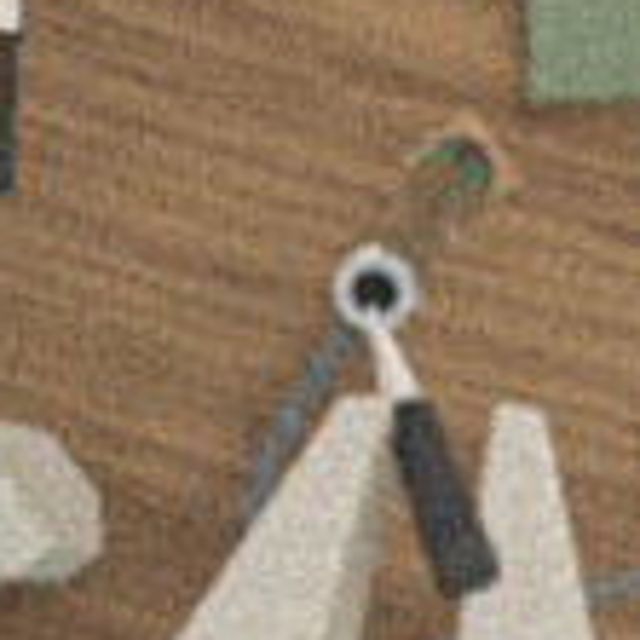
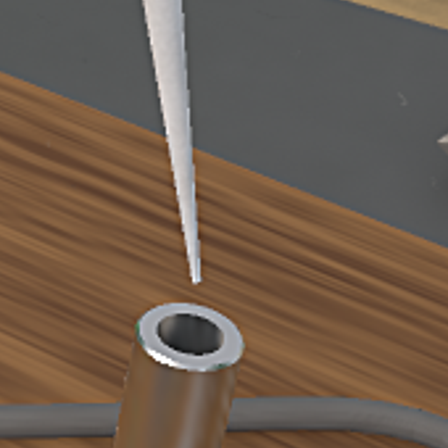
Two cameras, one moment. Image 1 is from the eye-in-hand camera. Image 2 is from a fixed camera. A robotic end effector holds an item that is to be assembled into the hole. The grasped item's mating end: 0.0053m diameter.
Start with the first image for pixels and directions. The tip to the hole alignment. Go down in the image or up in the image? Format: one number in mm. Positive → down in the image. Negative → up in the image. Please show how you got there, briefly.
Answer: Tip at x=370, y=311, hole at x=374, y=292
Gap along the axis ≈ 7.2 mm
Pushed straight in, it lands at x=378, y=299
Its miss has a component of 6.9 px down in the image
Scale that way ≈ 5.9 px/mm
Offset = 6.9 / 5.9 = 1.2 mm
Final answer: -1.2
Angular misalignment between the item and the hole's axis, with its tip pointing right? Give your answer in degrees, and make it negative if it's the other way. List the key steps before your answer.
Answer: Tip at x=370, y=311
50 mm back along its center line: x=411, y=424
If it were straight, that would be at x=297, y=421
The difference has a component of 111.1 px right
At about 7.97 px/mm, that's 111.1 / 7.97 = 13.9 mm
Its rear end leans asin(13.9 / 50) = 16° that way, so its tip points left
Final answer: -16
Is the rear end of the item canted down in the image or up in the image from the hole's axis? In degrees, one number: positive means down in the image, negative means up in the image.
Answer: 1
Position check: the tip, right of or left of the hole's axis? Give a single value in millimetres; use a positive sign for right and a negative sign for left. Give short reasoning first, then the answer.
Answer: Tip at x=370, y=311, hole at x=374, y=292
Gap along the axis ≈ 7.2 mm
Pushed straight in, it lands at x=378, y=299
Its miss has a component of 4.3 px right
Scale that way ≈ 5.99 px/mm
Offset = 4.3 / 5.99 = 0.7 mm
Final answer: 0.7
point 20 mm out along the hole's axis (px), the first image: x=350, y=327
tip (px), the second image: x=196, y=280
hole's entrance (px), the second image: x=190, y=334
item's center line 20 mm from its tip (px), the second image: x=178, y=134
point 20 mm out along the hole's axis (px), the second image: x=218, y=199
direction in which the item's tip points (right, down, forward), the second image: [0.16, 0.87, 0.47]
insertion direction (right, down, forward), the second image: [-0.11, 0.82, 0.56]
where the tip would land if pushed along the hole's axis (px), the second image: x=187, y=327
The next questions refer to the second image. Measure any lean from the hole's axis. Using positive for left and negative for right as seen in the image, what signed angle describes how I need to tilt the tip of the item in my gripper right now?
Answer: 16°
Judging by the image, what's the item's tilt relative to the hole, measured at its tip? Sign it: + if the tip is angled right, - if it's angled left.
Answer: 16°
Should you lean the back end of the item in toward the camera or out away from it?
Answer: toward
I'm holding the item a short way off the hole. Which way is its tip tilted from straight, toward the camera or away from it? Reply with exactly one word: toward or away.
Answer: toward
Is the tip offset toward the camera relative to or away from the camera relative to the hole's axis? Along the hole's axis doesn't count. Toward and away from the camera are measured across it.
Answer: away
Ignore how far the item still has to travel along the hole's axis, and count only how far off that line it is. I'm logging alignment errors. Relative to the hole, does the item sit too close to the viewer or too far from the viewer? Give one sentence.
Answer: It sits too far from the viewer.
